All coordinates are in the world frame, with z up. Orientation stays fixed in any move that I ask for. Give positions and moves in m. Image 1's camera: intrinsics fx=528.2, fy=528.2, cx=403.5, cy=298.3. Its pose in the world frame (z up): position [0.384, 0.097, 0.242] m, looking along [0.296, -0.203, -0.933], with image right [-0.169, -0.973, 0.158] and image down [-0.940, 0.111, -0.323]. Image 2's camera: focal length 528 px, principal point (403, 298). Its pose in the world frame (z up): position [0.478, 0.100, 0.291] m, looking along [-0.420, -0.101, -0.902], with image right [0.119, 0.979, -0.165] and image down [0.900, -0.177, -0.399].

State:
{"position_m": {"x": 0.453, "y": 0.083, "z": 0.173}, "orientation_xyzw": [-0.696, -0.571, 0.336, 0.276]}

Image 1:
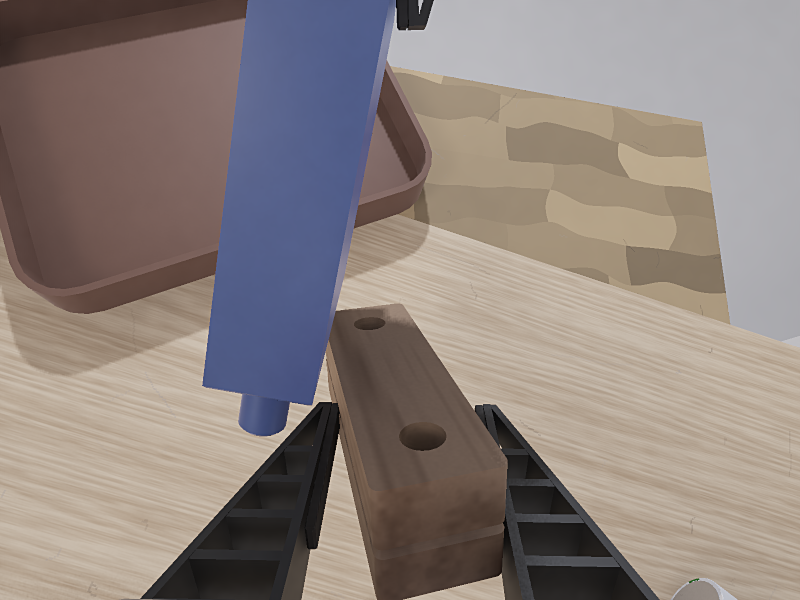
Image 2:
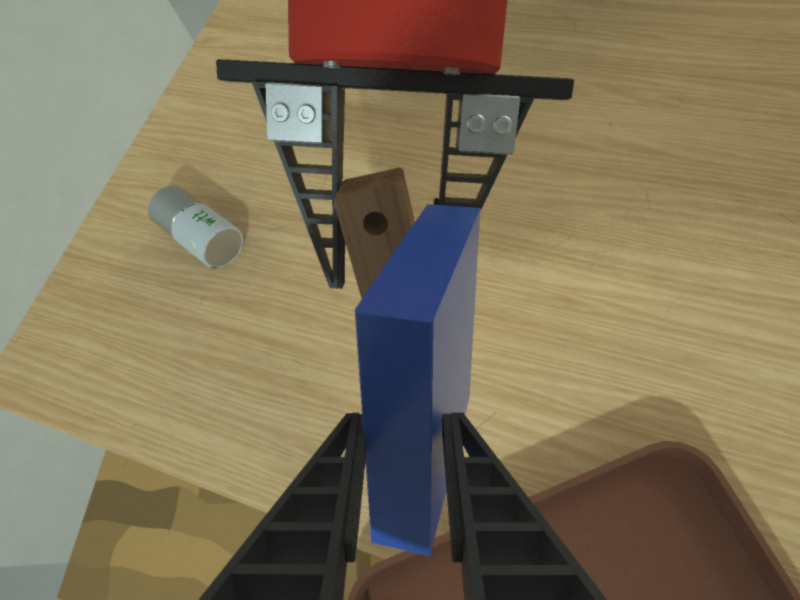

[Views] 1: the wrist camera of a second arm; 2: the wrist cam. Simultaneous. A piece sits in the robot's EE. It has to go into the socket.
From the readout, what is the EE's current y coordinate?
0.083
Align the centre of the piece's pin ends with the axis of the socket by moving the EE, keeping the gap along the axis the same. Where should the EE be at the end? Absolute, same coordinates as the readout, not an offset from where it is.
{"x": 0.451, "y": 0.063, "z": 0.176}
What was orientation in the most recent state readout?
[-0.696, -0.571, 0.336, 0.276]
